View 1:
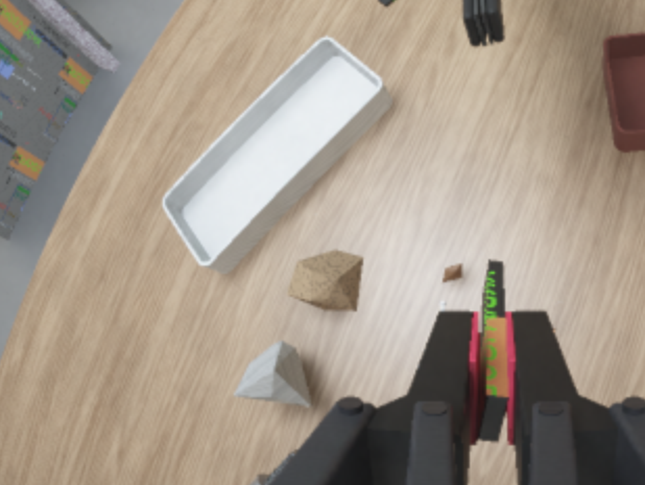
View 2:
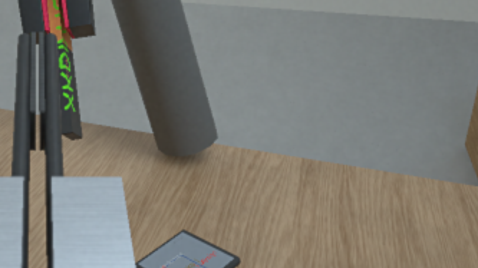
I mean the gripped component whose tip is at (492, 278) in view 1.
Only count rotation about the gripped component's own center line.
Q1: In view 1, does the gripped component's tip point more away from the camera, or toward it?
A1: Away
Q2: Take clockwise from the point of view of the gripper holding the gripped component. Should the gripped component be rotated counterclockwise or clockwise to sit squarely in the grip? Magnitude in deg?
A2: 9 degrees counterclockwise
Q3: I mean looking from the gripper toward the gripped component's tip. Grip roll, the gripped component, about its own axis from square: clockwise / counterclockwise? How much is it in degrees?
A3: 9 degrees clockwise
